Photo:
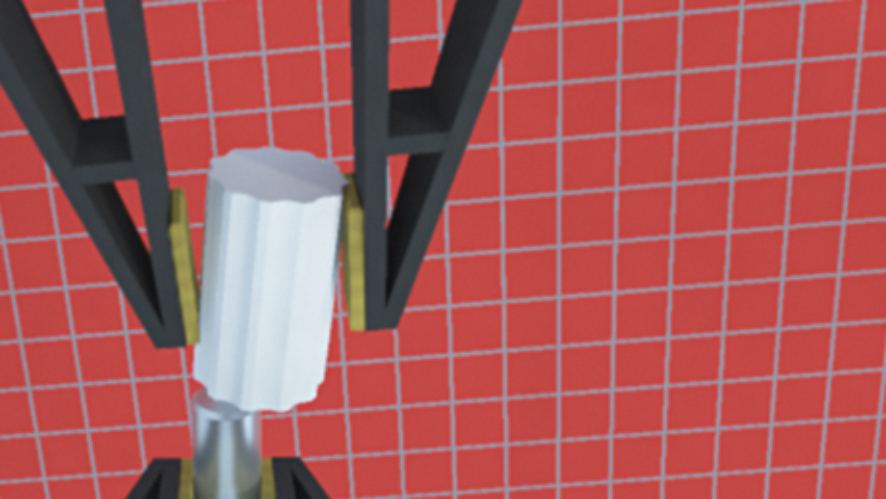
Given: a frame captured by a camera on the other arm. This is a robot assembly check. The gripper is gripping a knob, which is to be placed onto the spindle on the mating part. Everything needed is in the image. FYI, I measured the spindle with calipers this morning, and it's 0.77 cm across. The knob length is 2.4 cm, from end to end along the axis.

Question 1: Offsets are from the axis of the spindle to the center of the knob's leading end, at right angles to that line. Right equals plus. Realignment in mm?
-3.5 mm
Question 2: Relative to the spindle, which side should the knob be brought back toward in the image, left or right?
Left
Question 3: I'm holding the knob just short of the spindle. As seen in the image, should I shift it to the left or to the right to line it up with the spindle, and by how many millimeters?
To the left, 3.5 mm
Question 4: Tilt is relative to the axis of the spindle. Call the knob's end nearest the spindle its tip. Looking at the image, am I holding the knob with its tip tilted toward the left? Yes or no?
Yes
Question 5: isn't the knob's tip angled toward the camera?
no
